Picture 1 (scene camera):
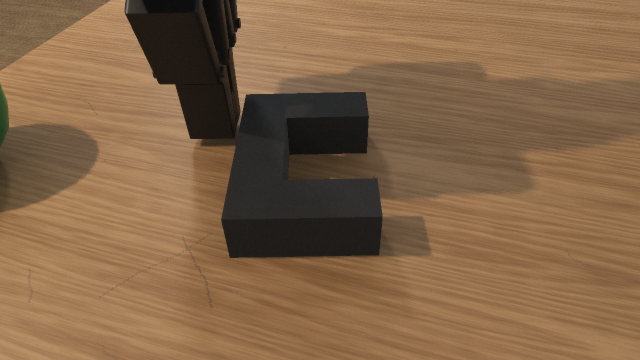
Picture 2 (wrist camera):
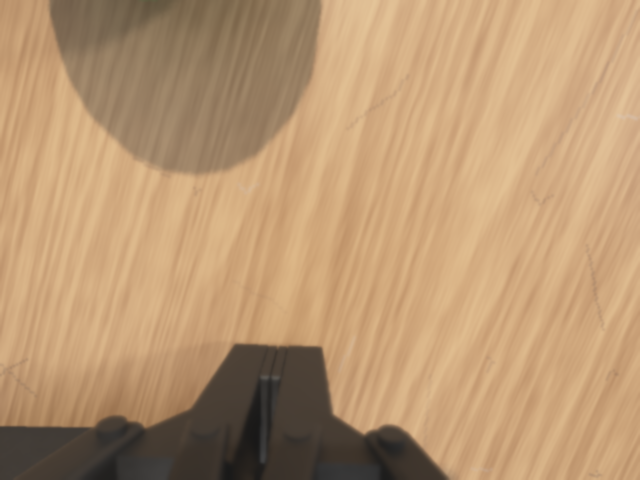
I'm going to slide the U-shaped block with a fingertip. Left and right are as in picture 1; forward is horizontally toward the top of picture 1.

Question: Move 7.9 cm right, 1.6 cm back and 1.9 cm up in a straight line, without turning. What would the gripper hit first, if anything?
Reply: The U-shaped block
